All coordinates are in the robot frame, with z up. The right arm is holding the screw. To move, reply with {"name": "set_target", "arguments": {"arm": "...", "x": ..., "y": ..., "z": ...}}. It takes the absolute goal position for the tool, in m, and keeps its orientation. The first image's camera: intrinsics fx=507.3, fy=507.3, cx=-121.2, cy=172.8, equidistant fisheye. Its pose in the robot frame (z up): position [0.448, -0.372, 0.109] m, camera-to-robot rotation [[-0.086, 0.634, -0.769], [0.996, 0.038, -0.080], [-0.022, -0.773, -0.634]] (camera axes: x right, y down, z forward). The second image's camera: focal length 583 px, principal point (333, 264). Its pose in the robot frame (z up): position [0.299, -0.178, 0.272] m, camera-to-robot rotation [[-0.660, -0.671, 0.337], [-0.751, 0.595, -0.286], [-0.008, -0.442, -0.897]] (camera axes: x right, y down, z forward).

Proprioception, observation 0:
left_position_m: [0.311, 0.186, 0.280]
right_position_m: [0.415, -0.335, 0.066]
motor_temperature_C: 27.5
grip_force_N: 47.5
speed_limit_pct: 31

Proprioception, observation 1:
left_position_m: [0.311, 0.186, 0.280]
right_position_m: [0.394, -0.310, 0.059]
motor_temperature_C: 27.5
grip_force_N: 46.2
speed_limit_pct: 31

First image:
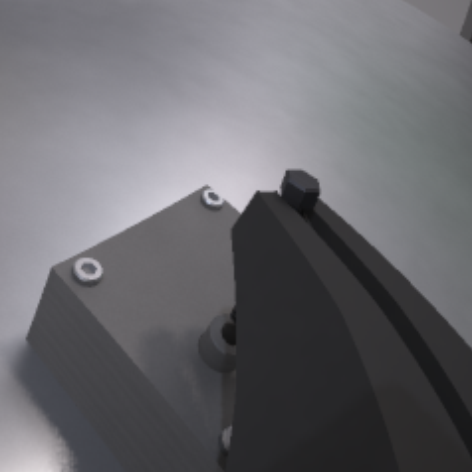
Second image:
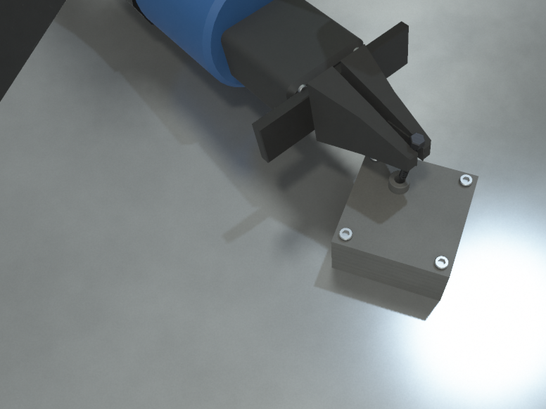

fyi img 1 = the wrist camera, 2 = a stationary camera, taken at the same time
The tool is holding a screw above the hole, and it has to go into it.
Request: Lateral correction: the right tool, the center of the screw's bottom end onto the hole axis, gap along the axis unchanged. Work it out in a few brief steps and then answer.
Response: Now at [0.394, -0.310, 0.059]
Move by [0.001, 0.000, 0.000]
x: 0.394 + 0.001 = 0.395
y: -0.310 + 0.000 = -0.310
z: 0.059 + 0.000 = 0.059
Final answer: {"name": "set_target", "arguments": {"arm": "right", "x": 0.395, "y": -0.310, "z": 0.059}}
